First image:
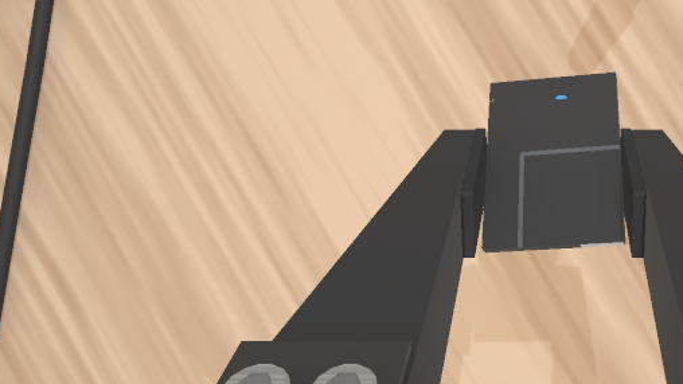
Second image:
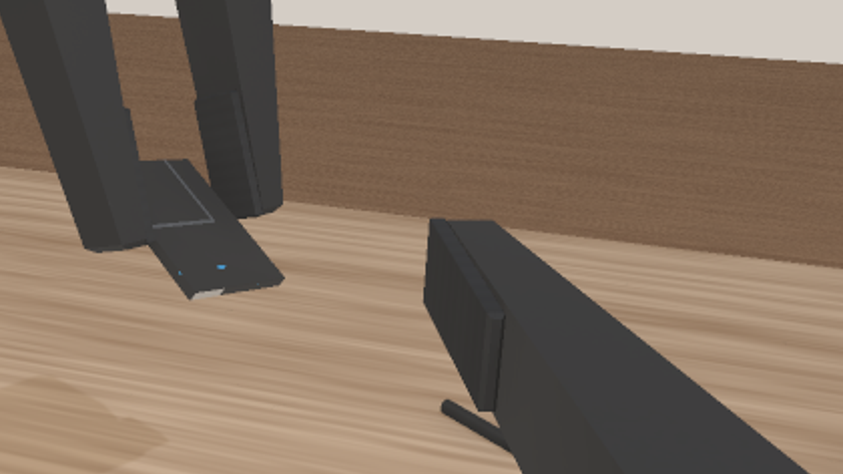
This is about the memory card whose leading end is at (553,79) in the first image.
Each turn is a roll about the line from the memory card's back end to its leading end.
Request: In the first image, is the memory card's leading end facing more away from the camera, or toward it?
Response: away
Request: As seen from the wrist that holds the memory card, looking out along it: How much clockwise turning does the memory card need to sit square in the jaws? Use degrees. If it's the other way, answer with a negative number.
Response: 10
